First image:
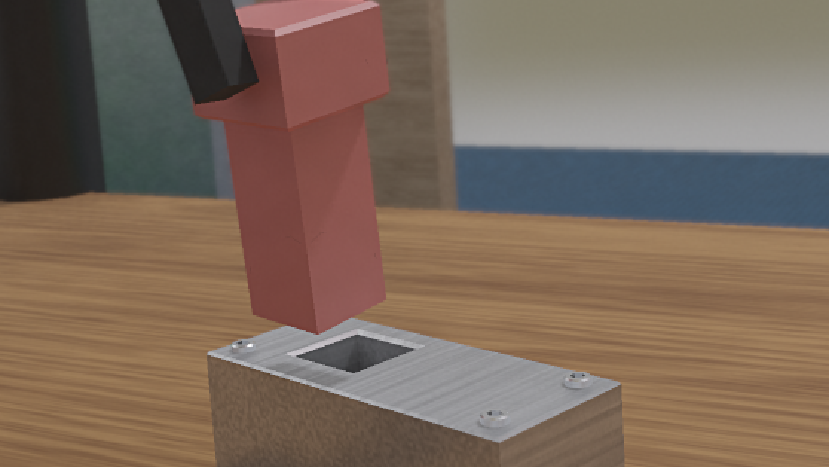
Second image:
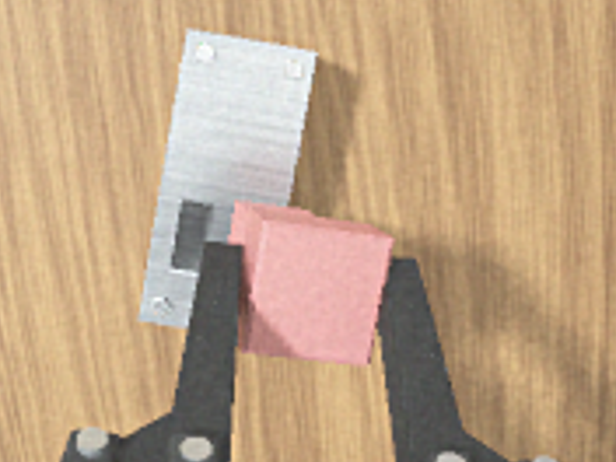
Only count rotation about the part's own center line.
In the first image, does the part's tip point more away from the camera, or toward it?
away

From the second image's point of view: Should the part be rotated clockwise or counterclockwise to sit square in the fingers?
counterclockwise
